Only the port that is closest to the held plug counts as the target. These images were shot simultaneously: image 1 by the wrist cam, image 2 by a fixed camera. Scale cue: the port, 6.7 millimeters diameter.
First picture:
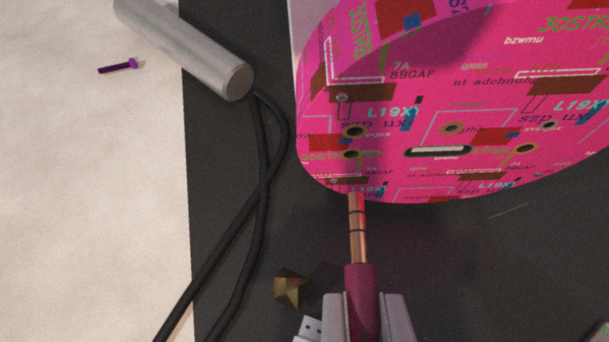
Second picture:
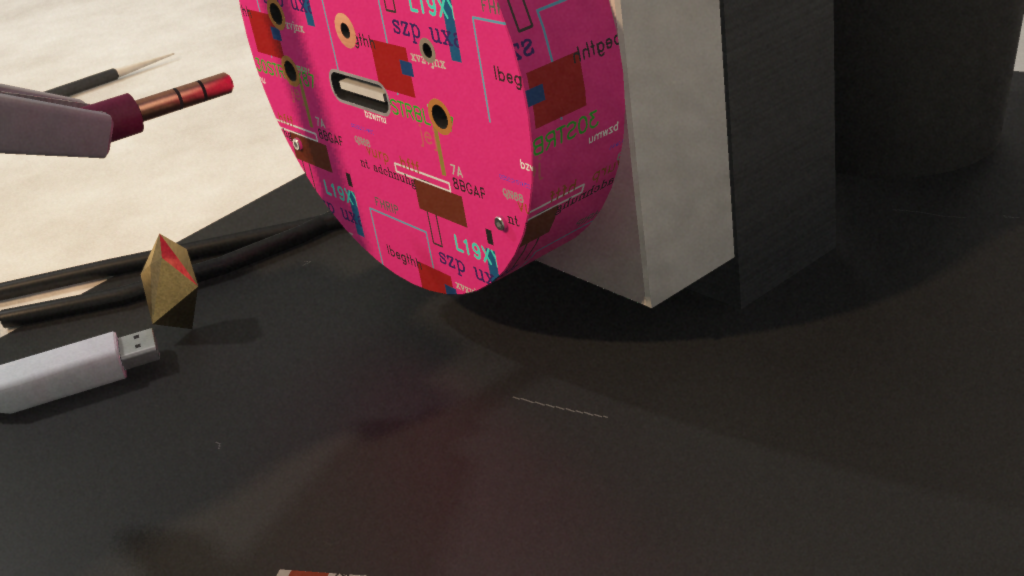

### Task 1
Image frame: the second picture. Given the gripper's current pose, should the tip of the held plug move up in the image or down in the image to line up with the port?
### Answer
Down
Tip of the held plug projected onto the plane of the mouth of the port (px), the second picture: [287, 60]
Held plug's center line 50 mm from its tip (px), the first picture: [363, 327]
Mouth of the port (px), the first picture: [351, 154]
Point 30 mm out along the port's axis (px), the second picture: [203, 104]

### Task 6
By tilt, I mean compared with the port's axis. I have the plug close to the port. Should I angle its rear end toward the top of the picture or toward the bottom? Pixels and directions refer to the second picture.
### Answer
Bottom

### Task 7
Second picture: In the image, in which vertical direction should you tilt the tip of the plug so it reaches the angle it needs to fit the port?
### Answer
Up
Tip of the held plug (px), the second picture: [230, 81]
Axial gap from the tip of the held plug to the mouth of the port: 19.9 mm
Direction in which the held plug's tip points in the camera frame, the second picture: [0.78, -0.38, 0.50]
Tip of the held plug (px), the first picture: [355, 192]

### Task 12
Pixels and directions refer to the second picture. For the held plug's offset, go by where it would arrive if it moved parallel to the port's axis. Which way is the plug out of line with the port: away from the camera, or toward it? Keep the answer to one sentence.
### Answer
It is out of line toward the camera.

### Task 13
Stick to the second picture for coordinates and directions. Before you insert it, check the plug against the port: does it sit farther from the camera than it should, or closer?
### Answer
Closer
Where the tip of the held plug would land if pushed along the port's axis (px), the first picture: [351, 150]
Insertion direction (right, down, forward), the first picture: [-0.02, -0.89, 0.46]
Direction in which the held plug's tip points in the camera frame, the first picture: [0.02, -0.87, 0.49]
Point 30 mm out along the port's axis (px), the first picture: [357, 219]
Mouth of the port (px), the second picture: [290, 71]

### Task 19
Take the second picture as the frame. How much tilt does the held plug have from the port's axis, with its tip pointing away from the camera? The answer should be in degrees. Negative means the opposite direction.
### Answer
-1
